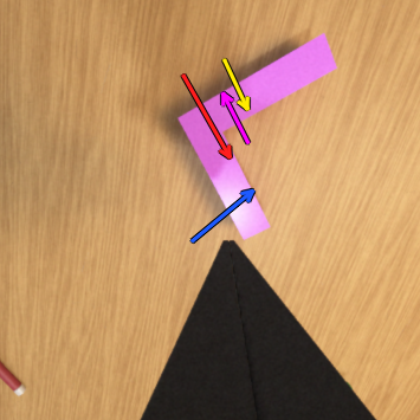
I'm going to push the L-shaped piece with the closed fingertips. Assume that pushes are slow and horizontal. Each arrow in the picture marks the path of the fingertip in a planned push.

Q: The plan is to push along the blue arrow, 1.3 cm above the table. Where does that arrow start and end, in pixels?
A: From (192, 240) to (252, 191)

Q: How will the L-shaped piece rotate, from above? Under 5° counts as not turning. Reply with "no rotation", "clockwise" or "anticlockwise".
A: anticlockwise
